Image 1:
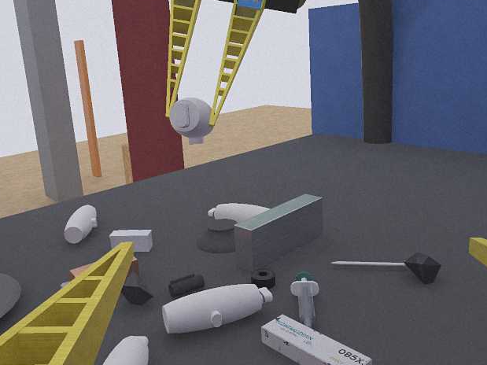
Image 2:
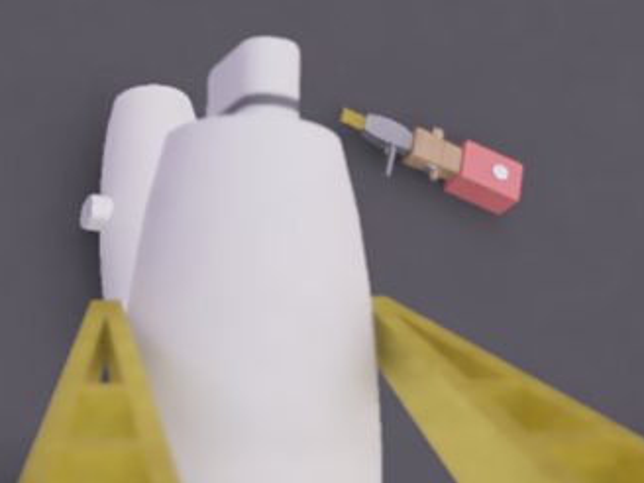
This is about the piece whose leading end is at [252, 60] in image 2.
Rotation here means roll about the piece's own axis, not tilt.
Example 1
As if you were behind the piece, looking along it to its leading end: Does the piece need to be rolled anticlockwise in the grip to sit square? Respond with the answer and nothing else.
yes
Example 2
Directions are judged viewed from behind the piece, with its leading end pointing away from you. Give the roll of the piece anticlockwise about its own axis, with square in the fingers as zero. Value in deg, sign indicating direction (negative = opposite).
-13
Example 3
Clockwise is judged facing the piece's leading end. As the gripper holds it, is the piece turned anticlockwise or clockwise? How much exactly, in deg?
13 degrees anticlockwise
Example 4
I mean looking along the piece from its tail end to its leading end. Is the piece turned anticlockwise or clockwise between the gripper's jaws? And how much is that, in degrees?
13 degrees clockwise
